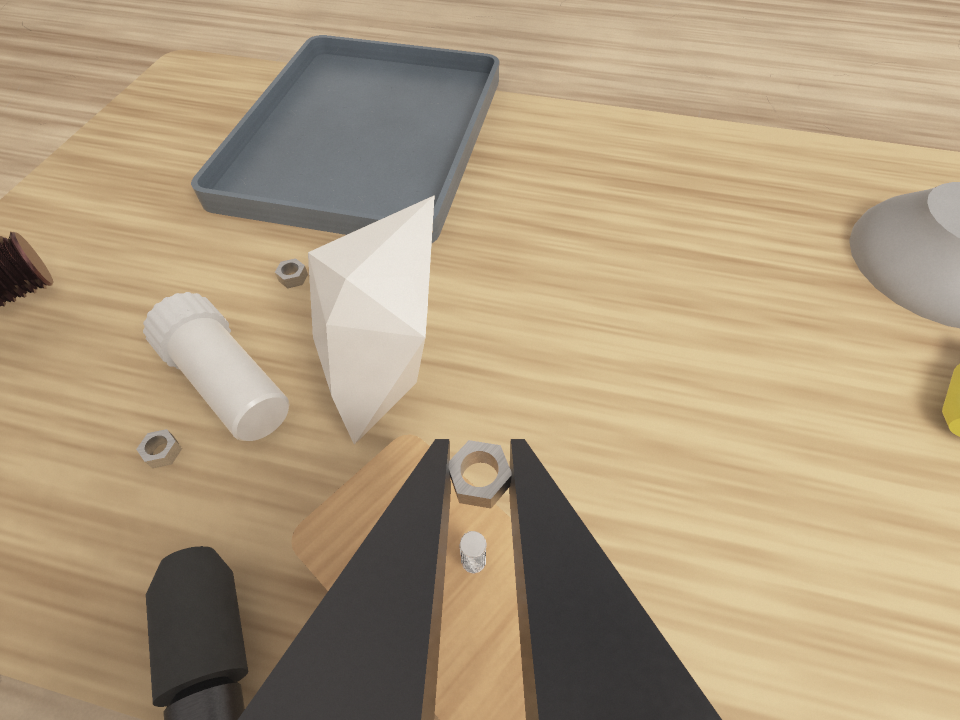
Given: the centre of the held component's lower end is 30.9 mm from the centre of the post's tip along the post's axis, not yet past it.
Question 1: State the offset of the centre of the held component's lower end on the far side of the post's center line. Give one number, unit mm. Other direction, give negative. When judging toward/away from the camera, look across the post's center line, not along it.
1.7
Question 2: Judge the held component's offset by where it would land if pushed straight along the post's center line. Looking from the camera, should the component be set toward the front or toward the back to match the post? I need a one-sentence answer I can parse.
It should be set toward the front.
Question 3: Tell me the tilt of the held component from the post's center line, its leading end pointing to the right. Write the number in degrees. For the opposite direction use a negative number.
2
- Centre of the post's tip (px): [472, 543]
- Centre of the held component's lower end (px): [480, 479]
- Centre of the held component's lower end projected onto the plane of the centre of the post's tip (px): [480, 535]
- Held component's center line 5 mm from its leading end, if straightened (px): [480, 467]
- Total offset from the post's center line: 2.4 mm
